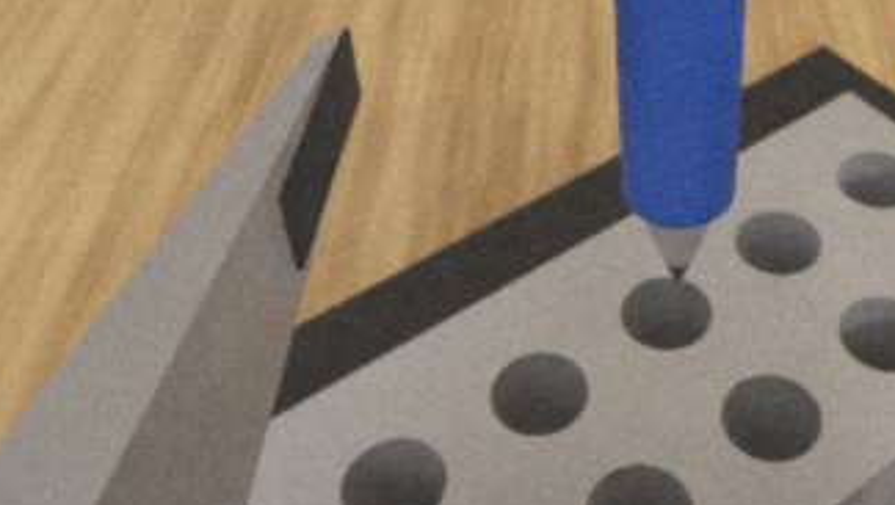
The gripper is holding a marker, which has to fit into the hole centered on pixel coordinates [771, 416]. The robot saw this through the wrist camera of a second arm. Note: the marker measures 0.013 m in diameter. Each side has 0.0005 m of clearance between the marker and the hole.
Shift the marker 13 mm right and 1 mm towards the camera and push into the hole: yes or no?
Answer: Yes. It's already straight, so go ahead.

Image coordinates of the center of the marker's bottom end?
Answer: [678, 275]

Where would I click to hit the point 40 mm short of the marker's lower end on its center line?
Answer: [679, 14]

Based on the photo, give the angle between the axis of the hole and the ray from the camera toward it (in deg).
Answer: 34°

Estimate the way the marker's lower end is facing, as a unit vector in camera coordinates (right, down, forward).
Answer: [0.02, 0.75, 0.66]

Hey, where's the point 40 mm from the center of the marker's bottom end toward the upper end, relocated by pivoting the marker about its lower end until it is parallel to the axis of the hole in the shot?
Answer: [682, 11]

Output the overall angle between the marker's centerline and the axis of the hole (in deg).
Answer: 1°
